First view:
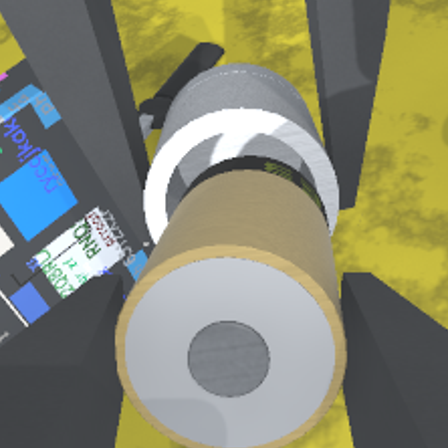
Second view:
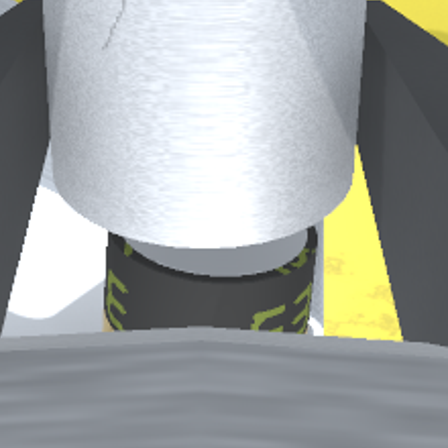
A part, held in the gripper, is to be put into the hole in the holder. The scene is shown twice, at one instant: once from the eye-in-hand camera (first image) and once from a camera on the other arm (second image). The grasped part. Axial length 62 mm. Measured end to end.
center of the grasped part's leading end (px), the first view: (251, 231)
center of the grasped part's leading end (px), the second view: (212, 222)
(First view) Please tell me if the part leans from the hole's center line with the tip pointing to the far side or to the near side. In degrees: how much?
far side, 5°
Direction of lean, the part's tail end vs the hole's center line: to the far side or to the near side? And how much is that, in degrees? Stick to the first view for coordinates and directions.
near side, 5°
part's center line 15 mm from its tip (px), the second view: (206, 307)
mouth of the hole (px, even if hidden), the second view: (203, 158)
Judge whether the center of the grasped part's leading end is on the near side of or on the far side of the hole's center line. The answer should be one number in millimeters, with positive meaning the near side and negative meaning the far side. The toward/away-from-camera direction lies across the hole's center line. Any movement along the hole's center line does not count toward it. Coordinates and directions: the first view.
-1.5
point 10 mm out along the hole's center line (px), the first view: (242, 221)
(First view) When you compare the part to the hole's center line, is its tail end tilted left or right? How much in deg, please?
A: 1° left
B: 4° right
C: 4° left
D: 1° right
C
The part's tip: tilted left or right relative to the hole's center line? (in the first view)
right
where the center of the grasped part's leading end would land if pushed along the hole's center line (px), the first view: (250, 211)
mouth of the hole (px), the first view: (241, 205)
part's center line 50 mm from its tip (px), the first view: (234, 325)
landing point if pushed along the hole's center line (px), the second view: (213, 153)
